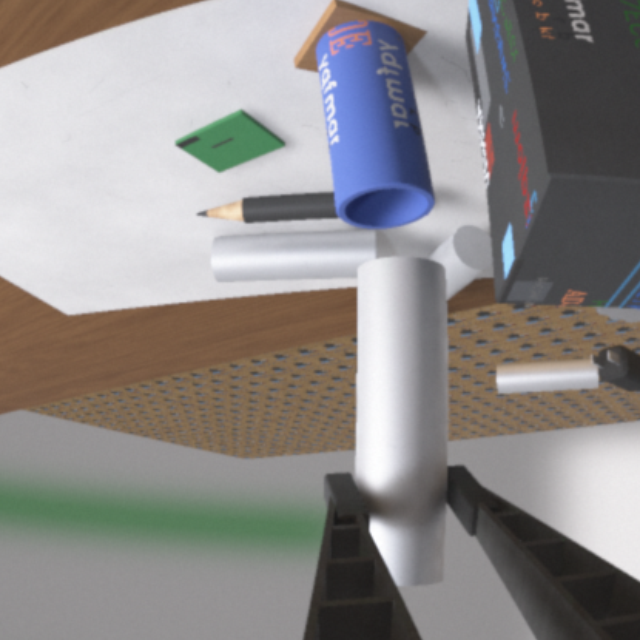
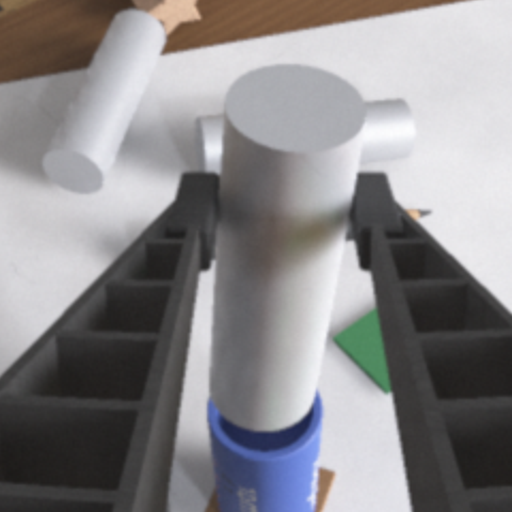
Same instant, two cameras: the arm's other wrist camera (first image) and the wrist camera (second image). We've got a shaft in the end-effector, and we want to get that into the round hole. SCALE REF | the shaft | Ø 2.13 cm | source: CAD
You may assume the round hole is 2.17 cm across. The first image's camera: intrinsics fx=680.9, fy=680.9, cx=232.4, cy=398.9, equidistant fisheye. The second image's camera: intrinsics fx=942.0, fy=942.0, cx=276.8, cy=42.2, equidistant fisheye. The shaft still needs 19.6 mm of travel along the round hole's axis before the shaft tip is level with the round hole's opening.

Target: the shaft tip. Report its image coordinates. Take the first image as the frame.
[401, 270]
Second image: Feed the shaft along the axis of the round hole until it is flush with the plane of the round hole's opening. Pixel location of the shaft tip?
[262, 430]
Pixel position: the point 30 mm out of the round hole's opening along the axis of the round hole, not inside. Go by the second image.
[263, 336]
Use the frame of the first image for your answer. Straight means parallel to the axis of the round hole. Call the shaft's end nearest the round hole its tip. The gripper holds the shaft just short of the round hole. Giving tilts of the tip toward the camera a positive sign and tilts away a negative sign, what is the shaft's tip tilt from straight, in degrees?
+4°
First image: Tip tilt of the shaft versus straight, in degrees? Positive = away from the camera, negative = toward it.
-4°
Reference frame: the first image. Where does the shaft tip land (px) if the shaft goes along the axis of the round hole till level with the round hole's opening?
[391, 198]
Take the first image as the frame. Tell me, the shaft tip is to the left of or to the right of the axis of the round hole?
Right
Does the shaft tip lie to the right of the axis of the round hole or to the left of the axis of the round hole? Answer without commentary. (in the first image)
Right
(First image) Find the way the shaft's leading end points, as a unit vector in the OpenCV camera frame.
[0.04, -0.99, 0.11]
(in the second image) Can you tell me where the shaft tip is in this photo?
[261, 387]
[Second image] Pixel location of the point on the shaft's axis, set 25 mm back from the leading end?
[271, 309]
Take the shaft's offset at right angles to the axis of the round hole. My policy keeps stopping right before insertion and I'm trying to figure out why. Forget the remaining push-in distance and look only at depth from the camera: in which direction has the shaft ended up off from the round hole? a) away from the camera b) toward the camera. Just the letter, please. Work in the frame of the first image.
b
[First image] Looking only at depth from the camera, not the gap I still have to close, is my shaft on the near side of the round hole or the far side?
It's on the near side.
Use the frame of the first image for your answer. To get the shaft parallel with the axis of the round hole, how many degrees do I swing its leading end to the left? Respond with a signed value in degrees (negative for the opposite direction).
+6
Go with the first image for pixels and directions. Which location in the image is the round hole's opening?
[386, 208]
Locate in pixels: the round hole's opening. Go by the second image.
[264, 408]
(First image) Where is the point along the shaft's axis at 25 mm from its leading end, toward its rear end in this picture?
[402, 373]
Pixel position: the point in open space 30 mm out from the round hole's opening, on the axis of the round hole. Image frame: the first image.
[400, 319]
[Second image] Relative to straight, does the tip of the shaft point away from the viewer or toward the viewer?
toward
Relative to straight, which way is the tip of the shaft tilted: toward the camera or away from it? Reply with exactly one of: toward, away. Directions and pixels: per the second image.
toward
